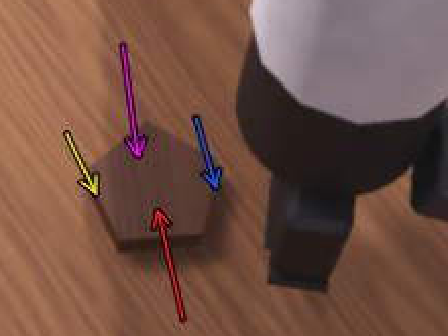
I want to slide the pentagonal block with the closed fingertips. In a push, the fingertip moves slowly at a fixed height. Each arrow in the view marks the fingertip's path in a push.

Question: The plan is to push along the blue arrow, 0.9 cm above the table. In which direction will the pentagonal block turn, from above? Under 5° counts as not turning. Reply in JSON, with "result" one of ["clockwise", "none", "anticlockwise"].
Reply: {"result": "clockwise"}
